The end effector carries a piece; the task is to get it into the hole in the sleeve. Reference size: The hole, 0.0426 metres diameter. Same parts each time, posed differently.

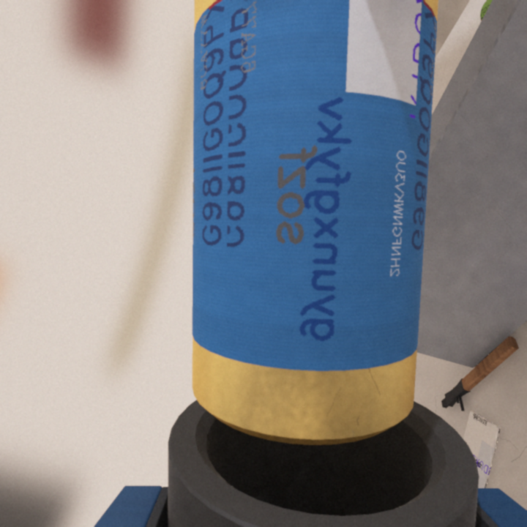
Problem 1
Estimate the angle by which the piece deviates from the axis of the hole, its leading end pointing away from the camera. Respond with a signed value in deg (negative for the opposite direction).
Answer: 0

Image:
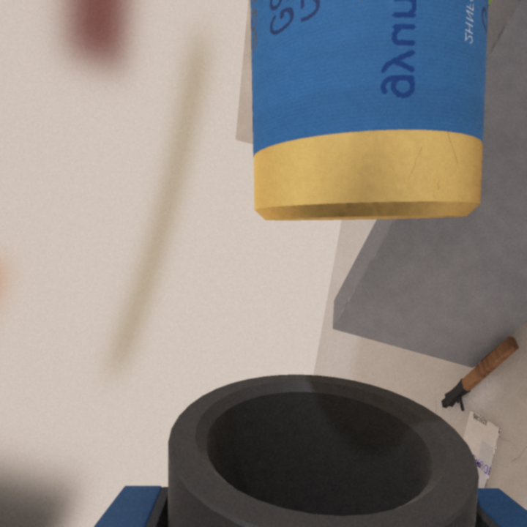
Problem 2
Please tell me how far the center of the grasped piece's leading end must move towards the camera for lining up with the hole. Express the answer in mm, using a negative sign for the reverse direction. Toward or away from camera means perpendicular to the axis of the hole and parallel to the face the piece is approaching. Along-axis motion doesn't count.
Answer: 5
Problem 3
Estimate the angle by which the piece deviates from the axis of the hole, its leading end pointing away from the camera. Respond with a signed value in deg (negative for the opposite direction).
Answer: 1

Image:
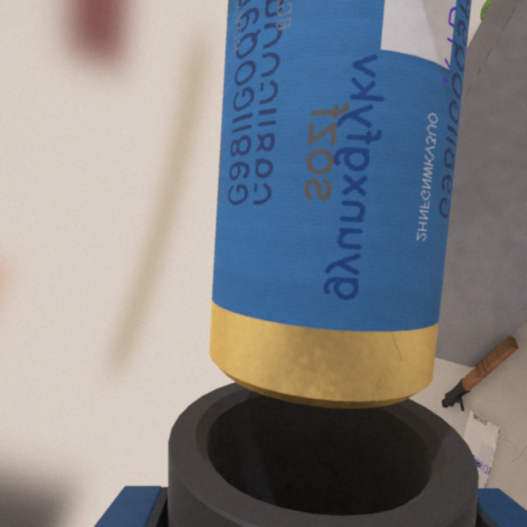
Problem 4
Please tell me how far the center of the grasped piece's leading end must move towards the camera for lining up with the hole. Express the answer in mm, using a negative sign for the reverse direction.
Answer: 0
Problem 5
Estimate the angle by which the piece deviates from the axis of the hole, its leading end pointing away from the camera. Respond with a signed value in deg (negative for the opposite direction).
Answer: -1

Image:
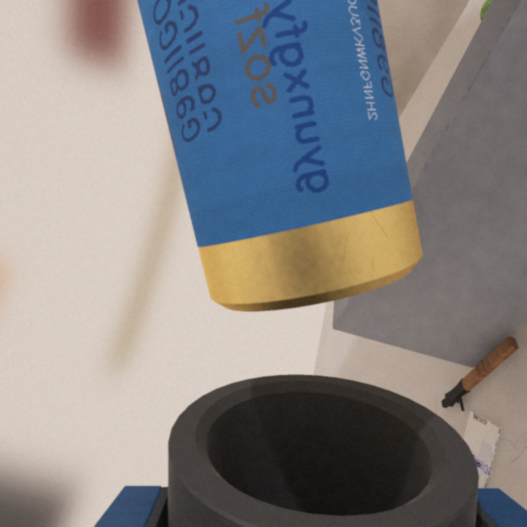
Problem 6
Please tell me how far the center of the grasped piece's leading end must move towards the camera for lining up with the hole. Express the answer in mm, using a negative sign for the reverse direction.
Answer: 4
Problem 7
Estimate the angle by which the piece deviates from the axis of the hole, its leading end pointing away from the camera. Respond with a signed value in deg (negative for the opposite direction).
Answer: 3

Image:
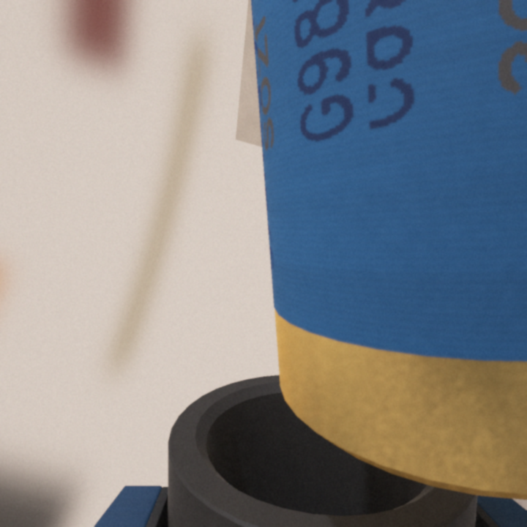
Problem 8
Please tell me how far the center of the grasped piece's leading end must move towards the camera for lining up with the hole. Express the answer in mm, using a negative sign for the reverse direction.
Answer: -22
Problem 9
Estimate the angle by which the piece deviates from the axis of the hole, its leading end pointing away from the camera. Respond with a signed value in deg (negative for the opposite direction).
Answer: 4

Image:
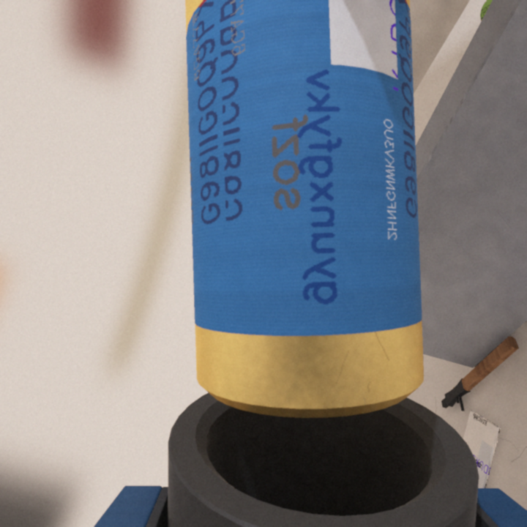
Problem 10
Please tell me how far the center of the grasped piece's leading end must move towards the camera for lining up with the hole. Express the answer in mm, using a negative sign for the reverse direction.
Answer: -2
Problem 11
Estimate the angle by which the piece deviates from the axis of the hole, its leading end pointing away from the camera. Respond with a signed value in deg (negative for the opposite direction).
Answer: -6

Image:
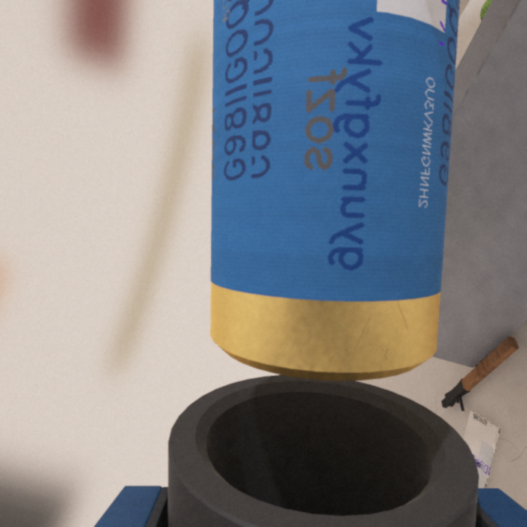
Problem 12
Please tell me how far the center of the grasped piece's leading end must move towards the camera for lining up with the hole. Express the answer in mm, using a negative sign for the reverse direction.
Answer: 0
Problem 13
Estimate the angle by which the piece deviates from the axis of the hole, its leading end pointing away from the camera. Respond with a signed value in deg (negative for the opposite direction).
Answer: 0

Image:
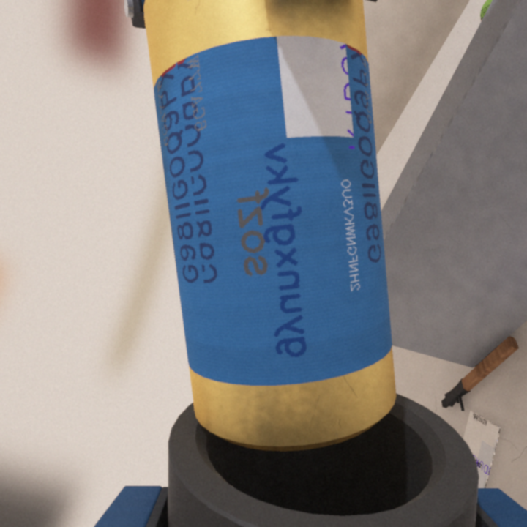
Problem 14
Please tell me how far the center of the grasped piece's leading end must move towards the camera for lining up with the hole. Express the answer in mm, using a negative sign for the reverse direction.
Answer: 6
